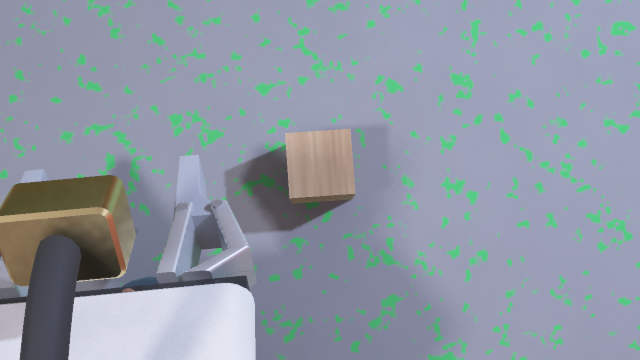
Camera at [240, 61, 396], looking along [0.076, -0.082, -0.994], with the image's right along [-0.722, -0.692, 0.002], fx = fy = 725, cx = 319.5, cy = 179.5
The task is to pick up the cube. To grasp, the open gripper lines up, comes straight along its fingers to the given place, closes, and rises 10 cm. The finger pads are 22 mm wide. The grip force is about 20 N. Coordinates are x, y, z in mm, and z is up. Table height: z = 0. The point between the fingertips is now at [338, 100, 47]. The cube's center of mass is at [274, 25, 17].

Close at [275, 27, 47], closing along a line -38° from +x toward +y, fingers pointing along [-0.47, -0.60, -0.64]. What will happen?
The fingers miss it, and close on air.
